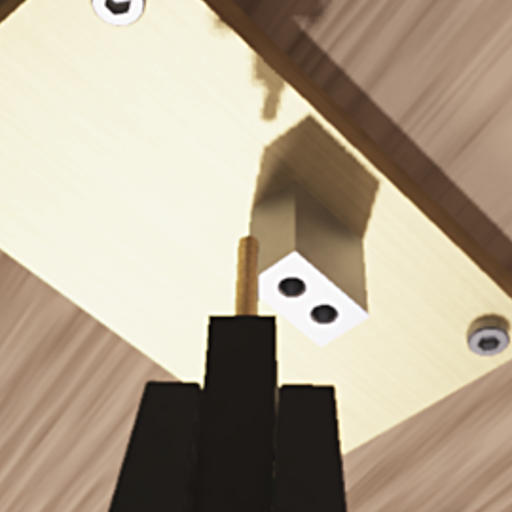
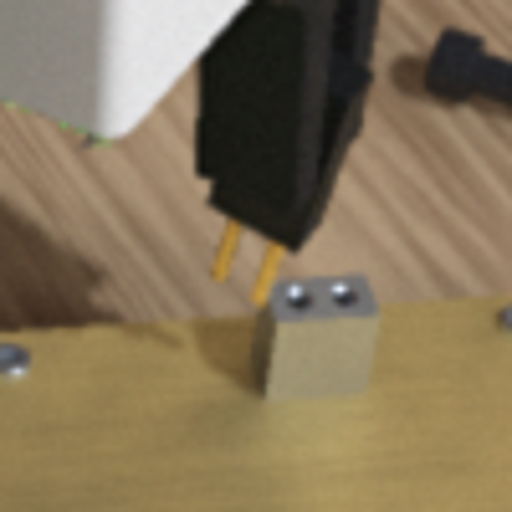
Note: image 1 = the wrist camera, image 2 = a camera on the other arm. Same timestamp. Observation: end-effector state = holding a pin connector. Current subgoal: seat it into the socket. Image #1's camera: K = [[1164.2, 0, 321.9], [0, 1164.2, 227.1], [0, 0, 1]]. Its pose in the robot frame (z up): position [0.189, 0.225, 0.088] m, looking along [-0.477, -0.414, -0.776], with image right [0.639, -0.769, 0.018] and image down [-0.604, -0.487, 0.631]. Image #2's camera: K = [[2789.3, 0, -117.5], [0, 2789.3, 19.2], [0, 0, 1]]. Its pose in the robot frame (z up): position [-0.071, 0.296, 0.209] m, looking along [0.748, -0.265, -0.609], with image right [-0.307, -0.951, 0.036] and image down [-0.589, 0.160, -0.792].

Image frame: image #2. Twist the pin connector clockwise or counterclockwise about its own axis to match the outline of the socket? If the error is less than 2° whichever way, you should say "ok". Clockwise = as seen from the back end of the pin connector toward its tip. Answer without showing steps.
Counterclockwise
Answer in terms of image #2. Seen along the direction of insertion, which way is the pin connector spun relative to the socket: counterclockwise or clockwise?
It's spun clockwise.
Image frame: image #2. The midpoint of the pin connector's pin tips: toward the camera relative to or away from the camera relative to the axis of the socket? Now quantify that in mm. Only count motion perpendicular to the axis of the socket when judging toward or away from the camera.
Toward, 2.9 mm
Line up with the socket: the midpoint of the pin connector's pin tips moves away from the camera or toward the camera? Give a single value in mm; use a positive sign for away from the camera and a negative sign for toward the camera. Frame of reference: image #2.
2.9
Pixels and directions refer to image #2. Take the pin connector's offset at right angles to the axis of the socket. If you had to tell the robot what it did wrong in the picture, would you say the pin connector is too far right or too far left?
I'd say it's too far left.
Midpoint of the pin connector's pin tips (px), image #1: [249, 259]
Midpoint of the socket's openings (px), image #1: [308, 301]
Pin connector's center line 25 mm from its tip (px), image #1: [238, 483]
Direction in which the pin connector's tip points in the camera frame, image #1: [-0.01, -0.73, 0.69]
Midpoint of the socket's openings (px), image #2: [321, 298]
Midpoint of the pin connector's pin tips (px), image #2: [239, 286]
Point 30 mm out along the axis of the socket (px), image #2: [359, 87]
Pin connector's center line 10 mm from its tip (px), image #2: [260, 224]
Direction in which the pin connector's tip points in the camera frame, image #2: [-0.14, 0.74, 0.66]
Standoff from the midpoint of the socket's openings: 2.1 mm
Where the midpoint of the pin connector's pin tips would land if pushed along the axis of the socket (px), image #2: [236, 301]
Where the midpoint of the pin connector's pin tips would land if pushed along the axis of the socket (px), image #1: [249, 245]
